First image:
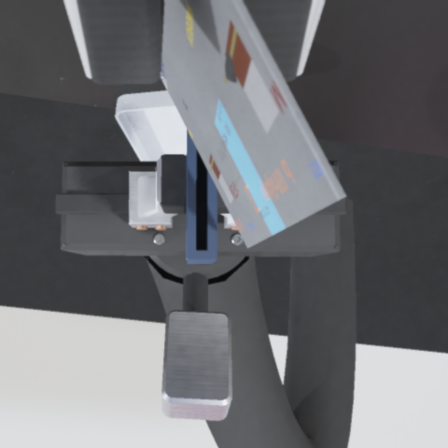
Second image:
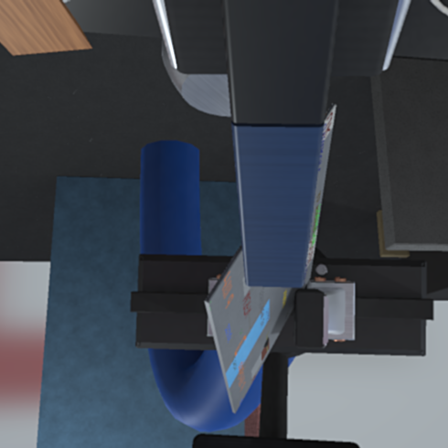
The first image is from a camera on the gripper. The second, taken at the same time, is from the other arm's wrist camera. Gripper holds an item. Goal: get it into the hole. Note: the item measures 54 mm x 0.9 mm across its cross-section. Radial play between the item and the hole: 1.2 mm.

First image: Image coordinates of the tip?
(201, 154)
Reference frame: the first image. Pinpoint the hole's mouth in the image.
(202, 151)
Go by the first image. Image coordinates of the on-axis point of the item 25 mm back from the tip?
(204, 128)
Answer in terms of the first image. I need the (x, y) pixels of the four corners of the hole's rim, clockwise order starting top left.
(196, 54), (208, 54), (207, 250), (195, 250)
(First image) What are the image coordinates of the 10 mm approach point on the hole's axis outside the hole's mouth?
(202, 142)
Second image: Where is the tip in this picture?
(277, 191)
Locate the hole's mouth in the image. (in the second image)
(277, 133)
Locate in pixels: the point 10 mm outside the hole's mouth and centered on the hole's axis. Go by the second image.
(276, 167)
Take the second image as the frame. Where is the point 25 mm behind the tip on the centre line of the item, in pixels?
(276, 252)
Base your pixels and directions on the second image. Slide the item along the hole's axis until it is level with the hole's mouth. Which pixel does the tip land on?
(278, 150)
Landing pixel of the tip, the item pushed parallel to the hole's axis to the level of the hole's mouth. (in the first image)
(201, 164)
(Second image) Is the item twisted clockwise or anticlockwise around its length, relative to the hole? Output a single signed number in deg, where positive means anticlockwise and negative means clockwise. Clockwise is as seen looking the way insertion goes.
27
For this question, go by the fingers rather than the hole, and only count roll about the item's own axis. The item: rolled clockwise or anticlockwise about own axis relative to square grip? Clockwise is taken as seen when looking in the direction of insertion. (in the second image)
Anticlockwise
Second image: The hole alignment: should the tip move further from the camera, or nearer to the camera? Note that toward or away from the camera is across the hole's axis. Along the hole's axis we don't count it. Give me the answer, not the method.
Further
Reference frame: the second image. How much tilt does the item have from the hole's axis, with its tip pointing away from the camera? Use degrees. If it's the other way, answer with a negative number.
0
